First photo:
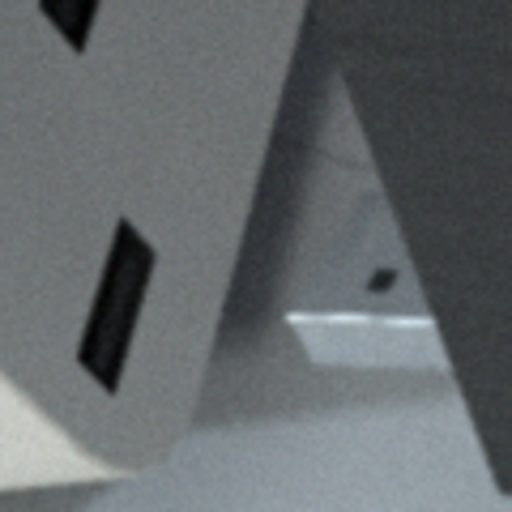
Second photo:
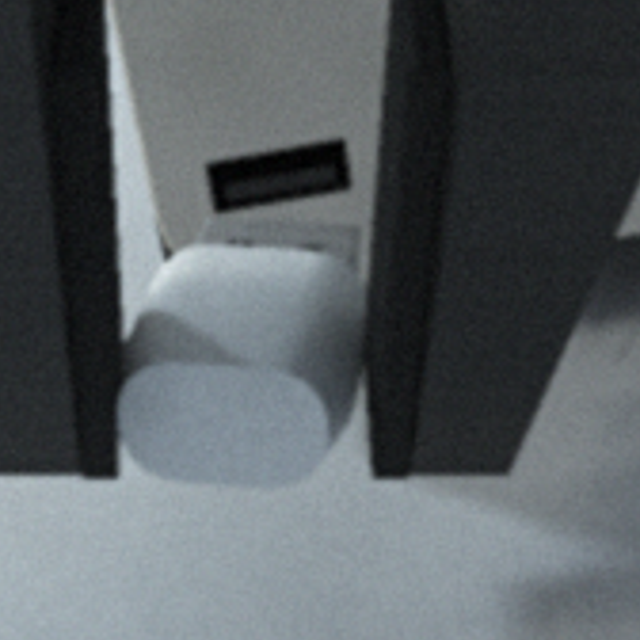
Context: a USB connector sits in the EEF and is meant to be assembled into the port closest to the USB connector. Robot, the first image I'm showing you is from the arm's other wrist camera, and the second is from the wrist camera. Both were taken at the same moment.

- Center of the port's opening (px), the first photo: (117, 305)
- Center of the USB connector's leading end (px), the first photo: (338, 276)
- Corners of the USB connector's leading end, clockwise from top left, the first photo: (362, 187), (388, 238), (313, 366), (284, 316)
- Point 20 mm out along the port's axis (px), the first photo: (376, 270)
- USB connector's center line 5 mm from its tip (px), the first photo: (403, 277)
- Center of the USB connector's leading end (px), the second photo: (283, 247)
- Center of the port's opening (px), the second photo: (278, 176)
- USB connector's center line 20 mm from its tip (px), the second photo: (245, 358)
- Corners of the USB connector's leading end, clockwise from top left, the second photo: (207, 215), (361, 224), (359, 278), (207, 269)
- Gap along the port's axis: 17 mm
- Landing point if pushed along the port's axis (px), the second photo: (277, 176)
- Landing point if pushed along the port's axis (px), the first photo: (116, 305)
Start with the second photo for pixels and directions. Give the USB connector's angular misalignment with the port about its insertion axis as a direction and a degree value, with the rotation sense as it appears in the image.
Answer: clockwise 11 deg
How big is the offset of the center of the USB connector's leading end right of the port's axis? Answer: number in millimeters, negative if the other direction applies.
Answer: 0
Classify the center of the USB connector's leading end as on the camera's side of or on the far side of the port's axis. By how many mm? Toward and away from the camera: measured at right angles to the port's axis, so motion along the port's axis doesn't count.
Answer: 0 mm
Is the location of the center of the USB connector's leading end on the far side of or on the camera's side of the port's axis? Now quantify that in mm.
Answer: 0 mm
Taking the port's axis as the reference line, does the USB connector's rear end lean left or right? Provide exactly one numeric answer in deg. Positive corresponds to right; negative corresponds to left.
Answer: -9
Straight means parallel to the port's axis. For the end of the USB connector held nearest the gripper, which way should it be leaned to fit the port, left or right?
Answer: right
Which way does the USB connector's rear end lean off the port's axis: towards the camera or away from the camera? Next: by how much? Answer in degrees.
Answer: 1° away
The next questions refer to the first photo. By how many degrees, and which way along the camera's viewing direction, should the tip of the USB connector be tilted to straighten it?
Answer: 6° toward the camera
